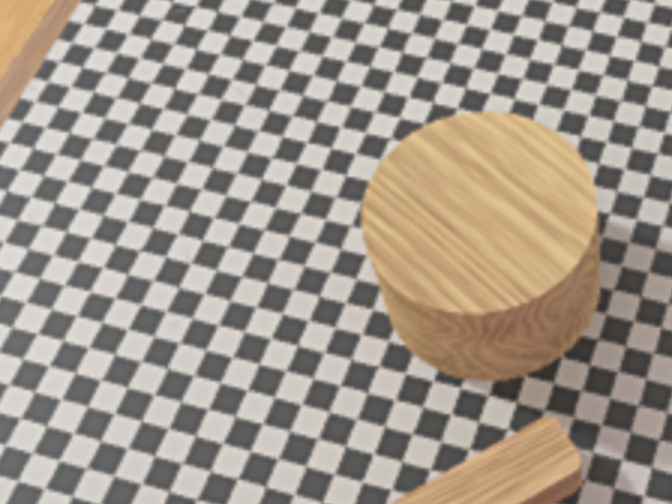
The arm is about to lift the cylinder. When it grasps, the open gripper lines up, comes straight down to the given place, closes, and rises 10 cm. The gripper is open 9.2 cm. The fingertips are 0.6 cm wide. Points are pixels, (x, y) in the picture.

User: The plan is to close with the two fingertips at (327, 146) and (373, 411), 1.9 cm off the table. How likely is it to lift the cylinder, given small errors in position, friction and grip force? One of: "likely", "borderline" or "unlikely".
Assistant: unlikely
